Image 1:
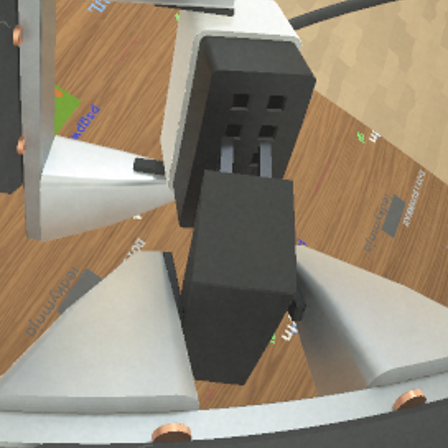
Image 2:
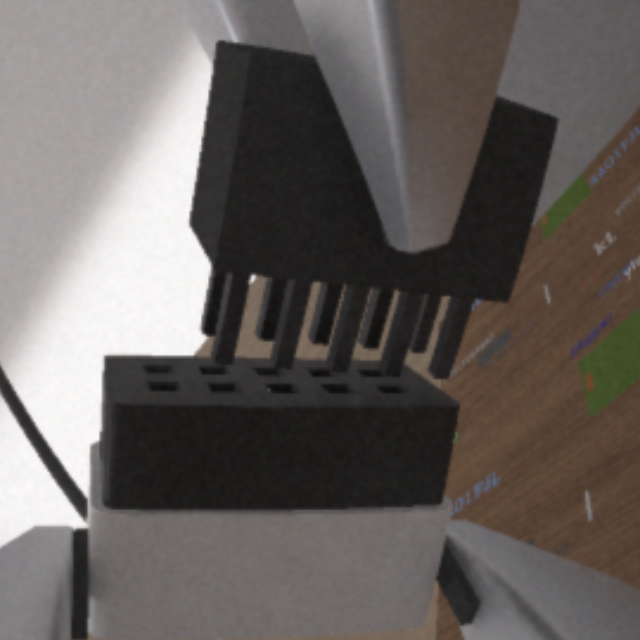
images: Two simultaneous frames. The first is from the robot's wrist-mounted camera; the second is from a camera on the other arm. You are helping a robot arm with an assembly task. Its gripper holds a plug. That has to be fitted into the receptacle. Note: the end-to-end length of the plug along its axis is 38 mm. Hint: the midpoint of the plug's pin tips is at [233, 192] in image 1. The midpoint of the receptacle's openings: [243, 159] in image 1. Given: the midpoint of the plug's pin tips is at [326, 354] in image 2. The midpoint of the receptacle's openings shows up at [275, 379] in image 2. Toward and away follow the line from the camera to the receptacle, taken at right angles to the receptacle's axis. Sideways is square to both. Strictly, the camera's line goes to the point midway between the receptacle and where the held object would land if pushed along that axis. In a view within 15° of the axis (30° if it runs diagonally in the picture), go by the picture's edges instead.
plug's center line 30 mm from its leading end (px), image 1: [226, 305]
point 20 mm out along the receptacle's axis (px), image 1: [262, 225]
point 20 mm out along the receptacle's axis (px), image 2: [287, 235]
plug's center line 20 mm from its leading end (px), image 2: [361, 215]
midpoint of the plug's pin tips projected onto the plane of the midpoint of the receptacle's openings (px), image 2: [323, 383]
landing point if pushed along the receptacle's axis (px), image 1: [230, 180]
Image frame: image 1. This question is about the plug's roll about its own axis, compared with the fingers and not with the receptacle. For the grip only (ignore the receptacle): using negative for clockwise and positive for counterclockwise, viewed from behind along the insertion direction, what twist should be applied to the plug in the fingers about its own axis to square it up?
-2°
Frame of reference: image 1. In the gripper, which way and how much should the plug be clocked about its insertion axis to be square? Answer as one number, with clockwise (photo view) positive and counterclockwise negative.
2°
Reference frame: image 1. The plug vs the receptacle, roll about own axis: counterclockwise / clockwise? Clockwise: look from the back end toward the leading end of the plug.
counterclockwise
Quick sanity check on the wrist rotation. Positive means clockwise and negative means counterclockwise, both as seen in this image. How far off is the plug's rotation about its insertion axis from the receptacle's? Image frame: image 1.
-4°
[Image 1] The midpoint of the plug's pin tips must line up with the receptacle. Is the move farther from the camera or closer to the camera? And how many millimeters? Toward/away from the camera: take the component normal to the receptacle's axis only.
closer, 5 mm
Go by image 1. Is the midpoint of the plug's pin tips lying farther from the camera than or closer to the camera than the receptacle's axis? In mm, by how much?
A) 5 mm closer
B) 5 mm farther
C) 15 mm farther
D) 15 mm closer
B
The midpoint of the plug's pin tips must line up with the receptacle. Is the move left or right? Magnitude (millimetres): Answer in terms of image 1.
right, 4 mm
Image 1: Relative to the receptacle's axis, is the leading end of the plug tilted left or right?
right
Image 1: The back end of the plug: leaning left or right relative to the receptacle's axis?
left
